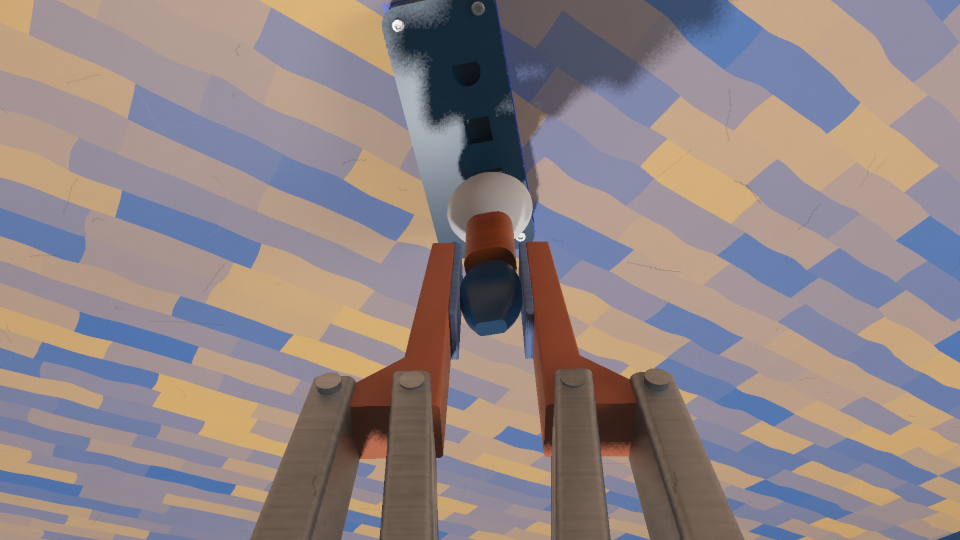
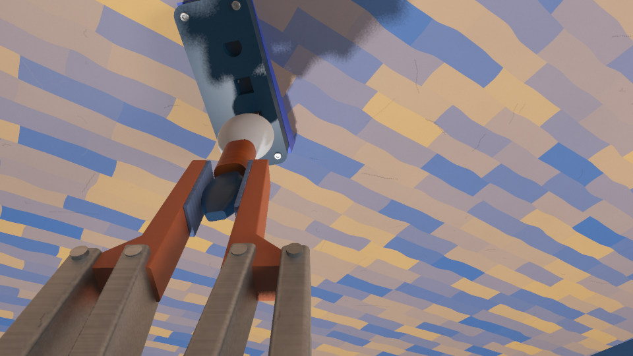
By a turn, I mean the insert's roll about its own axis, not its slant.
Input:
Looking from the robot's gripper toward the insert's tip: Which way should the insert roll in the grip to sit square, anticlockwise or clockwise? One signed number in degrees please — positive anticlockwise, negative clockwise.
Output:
-10
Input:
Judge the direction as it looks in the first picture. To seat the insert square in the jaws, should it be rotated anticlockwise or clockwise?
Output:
Clockwise
